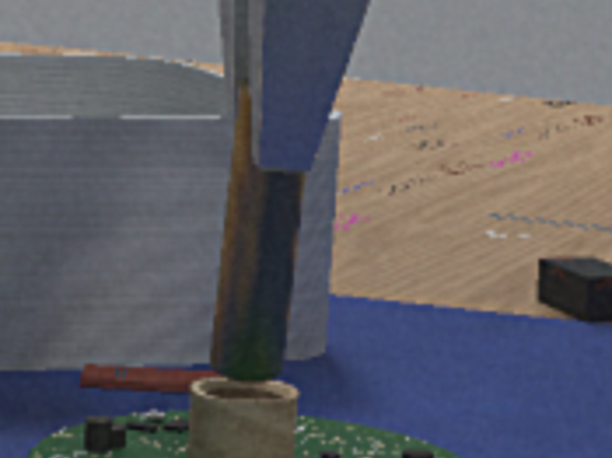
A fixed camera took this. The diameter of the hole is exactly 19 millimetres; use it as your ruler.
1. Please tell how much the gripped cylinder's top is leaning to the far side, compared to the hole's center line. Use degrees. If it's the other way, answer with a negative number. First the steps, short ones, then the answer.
If it were straight, the gripped cylinder would be seen about 77° from end-on
It's seen about 66° from end-on
Its top leans 77 - 66 = 11° to the near side, so its tip points to the far side
Final answer: -11
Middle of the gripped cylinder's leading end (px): (245,368)
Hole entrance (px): (244,389)
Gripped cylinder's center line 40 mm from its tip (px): (263,213)
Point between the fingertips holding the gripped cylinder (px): (269,162)
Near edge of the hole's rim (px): (244,399)
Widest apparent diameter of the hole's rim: 79 px
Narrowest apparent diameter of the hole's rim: 18 px
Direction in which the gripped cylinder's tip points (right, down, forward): [-0.12, 0.94, 0.32]
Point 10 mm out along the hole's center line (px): (247,349)
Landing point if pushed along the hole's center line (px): (244,390)
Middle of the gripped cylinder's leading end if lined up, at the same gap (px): (246,368)
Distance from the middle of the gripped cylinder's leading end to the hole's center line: 0.4 mm
